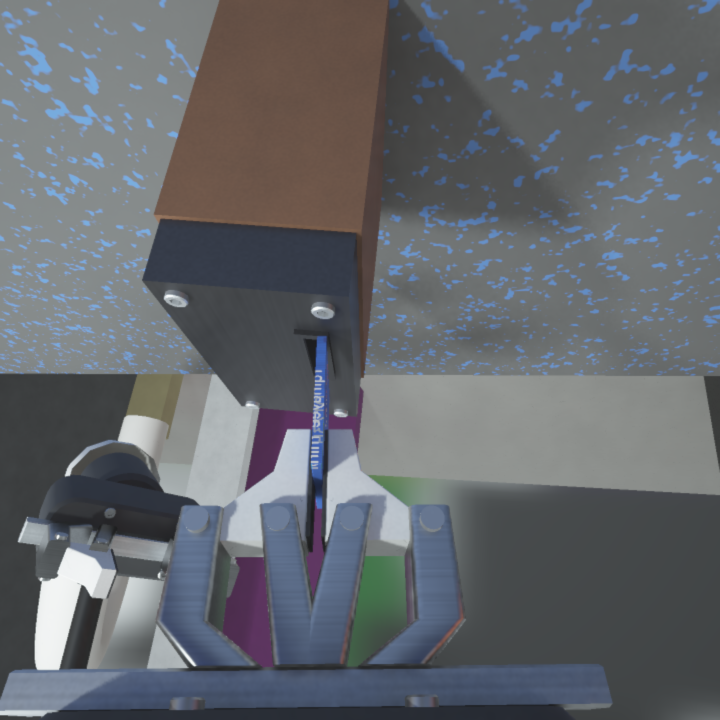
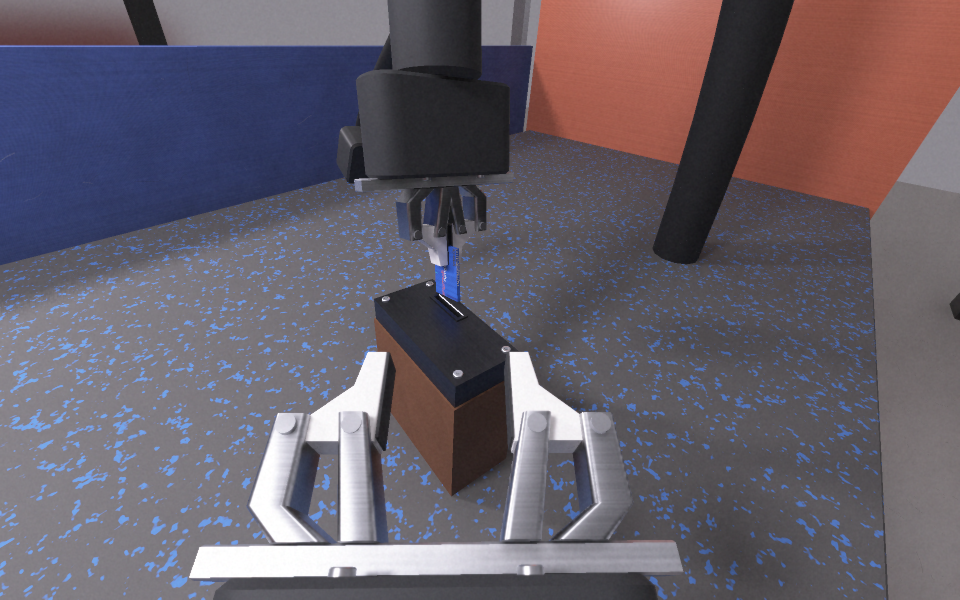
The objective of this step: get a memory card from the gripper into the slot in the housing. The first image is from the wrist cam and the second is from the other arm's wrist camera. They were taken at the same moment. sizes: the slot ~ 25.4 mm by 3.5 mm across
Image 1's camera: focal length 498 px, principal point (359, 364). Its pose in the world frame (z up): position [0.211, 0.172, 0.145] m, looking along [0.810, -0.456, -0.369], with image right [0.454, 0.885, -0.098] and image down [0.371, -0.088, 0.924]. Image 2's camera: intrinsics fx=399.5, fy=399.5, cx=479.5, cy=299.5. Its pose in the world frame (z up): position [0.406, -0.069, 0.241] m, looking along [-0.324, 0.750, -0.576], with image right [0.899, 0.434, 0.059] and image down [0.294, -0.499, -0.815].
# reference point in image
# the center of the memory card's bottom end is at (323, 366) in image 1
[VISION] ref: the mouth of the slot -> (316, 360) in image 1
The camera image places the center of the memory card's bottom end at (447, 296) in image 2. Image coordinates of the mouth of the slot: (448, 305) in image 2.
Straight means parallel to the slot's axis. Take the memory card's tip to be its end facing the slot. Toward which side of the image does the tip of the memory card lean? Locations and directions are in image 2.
Right
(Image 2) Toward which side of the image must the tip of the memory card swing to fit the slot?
Left
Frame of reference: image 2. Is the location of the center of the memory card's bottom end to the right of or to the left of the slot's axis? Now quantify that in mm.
0.2 mm left
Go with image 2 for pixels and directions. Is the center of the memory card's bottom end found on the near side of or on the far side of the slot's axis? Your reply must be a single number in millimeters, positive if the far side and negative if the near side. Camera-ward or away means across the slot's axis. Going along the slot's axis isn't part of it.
4.9
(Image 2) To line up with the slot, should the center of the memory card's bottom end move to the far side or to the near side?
near side
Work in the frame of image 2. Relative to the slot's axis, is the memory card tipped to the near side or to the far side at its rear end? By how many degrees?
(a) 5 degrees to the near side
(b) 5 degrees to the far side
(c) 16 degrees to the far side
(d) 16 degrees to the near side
c
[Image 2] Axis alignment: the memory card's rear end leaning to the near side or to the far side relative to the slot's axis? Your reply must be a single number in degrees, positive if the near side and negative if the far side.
-16
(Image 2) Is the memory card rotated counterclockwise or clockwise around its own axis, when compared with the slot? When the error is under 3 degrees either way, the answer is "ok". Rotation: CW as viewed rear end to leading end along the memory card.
ok
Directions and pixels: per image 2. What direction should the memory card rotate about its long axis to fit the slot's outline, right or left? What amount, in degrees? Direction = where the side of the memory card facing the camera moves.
1 degree right
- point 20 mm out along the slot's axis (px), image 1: (306, 435)
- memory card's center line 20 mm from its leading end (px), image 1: (321, 437)
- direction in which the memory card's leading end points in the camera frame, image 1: [-0.01, -0.80, 0.59]
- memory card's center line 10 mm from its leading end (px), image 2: (447, 280)
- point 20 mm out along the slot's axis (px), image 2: (448, 277)
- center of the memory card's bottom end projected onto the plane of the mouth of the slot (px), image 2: (447, 300)
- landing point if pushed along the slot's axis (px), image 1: (325, 354)
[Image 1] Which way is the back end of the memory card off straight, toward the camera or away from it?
Toward the camera, by 15°.
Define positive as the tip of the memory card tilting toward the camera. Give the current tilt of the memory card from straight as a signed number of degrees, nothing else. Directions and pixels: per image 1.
-15
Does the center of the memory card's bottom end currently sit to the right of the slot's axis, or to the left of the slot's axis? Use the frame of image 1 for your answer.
right
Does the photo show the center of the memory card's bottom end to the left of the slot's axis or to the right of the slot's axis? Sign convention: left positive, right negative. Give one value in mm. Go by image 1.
-2.0
